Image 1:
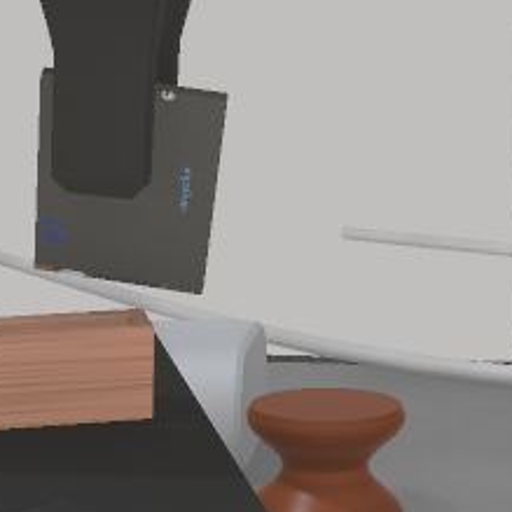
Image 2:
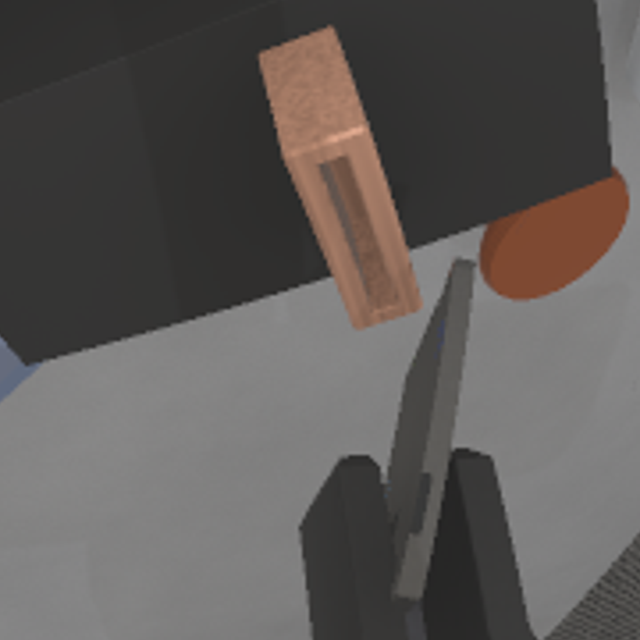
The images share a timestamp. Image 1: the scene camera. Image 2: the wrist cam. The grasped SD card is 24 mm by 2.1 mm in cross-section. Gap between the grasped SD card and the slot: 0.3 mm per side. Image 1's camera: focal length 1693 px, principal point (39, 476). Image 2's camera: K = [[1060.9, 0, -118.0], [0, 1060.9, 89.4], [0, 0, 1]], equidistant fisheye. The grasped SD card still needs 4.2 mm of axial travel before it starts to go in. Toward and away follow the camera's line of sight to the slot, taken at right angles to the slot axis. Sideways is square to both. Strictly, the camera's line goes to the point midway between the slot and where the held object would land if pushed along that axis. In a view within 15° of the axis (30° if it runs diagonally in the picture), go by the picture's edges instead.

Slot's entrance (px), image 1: (44, 323)
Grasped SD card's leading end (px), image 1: (118, 278)
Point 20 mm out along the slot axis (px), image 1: (43, 182)
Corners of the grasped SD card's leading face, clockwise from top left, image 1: (37, 260), (203, 286), (201, 296), (34, 269)
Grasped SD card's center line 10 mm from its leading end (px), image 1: (123, 221)
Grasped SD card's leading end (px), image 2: (438, 323)
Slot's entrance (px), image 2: (362, 242)
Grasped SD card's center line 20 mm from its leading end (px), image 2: (406, 508)
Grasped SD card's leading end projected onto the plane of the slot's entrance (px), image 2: (428, 290)
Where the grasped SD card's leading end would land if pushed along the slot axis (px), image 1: (118, 306)
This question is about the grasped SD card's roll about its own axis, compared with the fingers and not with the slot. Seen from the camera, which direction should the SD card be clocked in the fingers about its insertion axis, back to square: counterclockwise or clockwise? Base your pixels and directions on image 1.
clockwise
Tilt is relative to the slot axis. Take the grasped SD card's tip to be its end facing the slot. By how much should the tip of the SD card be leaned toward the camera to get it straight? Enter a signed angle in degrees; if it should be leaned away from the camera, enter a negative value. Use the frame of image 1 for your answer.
21°
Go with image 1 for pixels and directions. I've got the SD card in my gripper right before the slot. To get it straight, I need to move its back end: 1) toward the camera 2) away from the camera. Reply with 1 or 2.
2
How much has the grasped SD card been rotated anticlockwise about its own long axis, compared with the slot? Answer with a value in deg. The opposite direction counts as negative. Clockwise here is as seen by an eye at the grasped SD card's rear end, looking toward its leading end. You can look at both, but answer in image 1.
-21
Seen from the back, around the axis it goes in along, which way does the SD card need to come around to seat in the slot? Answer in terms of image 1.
Counterclockwise
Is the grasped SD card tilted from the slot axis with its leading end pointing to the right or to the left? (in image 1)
Left
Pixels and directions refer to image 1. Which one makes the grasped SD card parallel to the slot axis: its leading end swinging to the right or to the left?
Right
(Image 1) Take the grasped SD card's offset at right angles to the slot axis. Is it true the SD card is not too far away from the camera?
No
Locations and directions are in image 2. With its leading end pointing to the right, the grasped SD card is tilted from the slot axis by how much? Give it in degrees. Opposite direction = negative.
+21
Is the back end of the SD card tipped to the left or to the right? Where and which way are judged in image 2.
left
